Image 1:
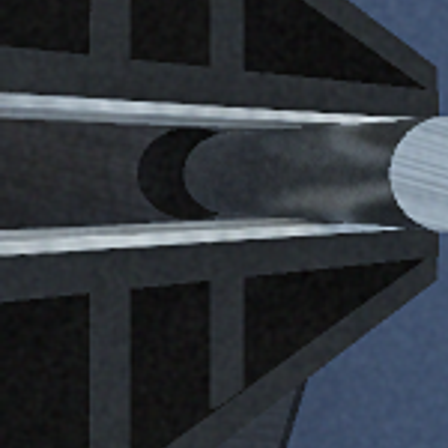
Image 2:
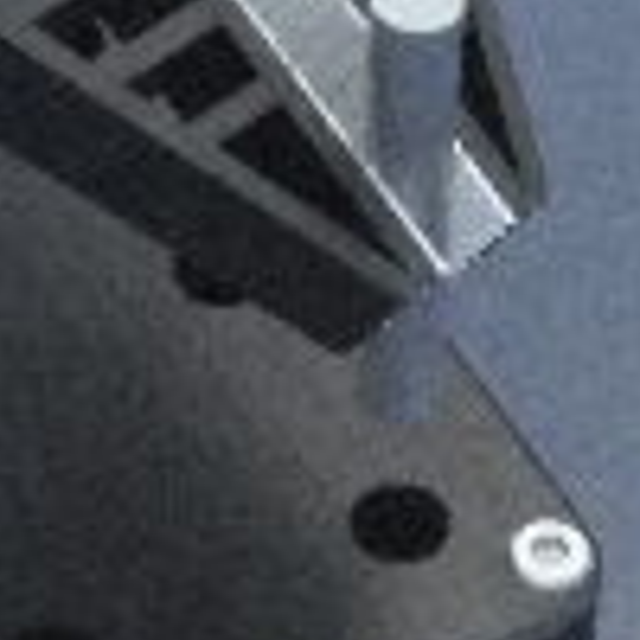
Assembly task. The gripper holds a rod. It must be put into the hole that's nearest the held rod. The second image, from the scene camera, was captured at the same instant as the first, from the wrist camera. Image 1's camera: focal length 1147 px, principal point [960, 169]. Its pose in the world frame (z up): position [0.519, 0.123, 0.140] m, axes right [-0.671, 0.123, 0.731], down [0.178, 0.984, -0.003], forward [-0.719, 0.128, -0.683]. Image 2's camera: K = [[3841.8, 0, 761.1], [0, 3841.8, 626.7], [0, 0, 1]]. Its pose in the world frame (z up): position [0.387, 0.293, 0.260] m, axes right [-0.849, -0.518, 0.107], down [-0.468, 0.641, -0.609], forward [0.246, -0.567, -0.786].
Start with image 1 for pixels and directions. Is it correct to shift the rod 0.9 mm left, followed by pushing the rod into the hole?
No. That move goes the wrong way. Move the rod 0.9 mm right. Then push it straight in.
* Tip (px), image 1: [230, 173]
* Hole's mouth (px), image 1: [193, 173]
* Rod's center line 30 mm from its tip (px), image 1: [372, 173]
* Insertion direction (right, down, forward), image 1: [-0.73, 0.00, 0.68]
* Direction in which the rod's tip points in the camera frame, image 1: [-0.73, 0.00, 0.68]
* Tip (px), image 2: [397, 393]
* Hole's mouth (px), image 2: [400, 522]
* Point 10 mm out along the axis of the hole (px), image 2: [404, 442]
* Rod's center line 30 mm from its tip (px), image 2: [411, 117]
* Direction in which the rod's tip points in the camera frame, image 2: [-0.11, 0.61, 0.79]
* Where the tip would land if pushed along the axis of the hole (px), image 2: [391, 516]
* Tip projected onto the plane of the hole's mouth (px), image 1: [180, 173]

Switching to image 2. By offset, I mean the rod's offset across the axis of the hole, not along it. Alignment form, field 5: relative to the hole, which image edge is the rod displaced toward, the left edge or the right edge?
Left edge
